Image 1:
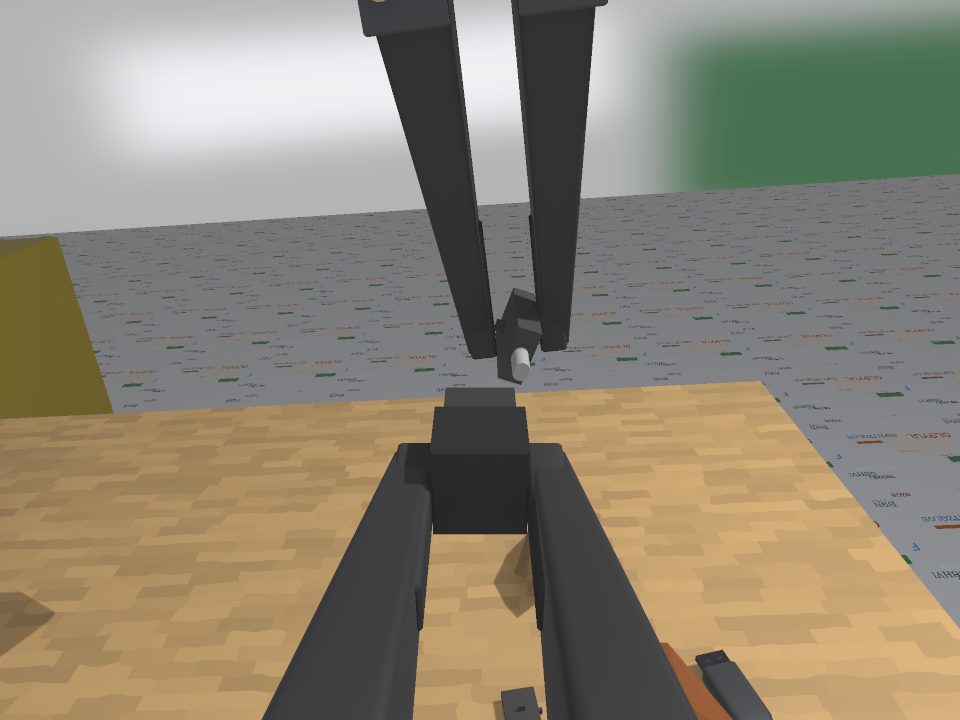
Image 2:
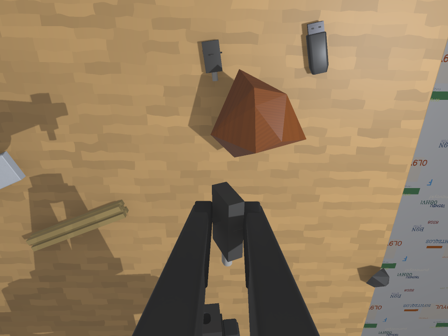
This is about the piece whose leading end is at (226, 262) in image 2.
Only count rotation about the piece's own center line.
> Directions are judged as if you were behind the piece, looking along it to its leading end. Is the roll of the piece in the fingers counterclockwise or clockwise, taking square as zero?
counterclockwise
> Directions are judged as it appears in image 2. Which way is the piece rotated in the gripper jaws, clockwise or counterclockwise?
counterclockwise
